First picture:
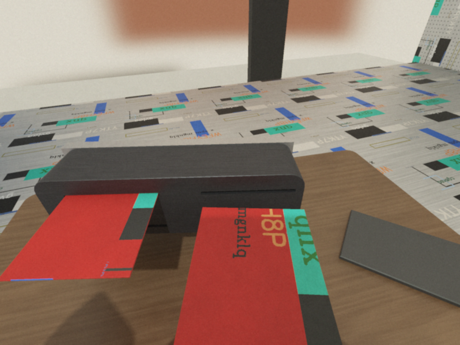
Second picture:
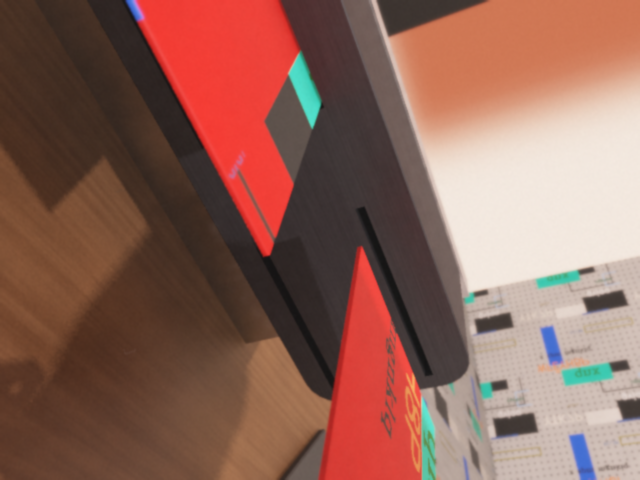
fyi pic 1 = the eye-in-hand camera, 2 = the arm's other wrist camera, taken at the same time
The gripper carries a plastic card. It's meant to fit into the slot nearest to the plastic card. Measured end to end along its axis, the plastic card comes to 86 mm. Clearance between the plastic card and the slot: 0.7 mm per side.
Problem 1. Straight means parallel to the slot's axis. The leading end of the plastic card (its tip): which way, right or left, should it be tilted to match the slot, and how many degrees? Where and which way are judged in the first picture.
Left, 4°

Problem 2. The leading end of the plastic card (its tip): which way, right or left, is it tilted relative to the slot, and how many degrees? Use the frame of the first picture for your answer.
Right, 4°

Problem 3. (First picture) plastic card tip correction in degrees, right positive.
-4

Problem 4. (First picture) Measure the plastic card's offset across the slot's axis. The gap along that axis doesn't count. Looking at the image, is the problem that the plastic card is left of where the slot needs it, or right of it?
It's right of it.

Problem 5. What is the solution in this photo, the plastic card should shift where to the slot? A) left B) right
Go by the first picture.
A

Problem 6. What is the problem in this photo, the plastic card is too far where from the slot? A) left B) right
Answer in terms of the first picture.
B
